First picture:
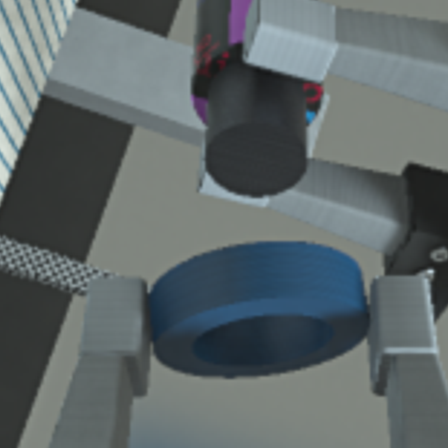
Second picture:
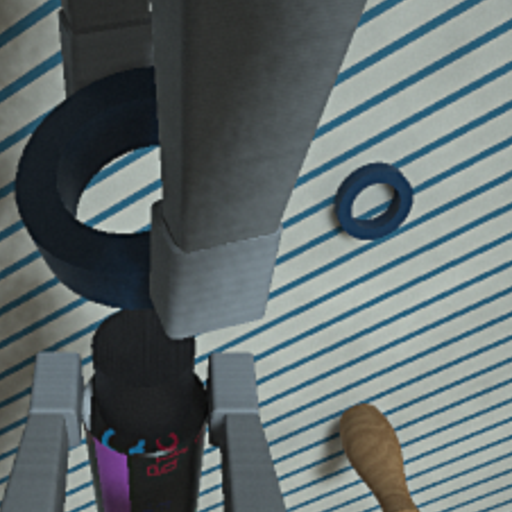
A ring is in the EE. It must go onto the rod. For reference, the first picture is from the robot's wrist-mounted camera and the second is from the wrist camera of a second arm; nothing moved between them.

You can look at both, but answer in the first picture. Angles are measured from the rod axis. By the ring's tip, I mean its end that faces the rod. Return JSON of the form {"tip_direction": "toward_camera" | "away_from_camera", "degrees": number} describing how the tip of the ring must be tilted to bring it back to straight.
{"tip_direction": "away_from_camera", "degrees": 14}
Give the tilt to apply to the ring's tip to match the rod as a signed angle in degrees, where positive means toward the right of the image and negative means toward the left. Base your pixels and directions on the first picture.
+7°
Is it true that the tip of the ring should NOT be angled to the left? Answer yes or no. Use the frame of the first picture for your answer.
yes
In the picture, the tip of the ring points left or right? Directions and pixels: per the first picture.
left
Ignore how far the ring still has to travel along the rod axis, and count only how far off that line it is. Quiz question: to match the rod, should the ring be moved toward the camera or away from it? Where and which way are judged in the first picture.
Away from it
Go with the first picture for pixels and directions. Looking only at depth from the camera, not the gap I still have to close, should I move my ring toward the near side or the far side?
Toward the far side.
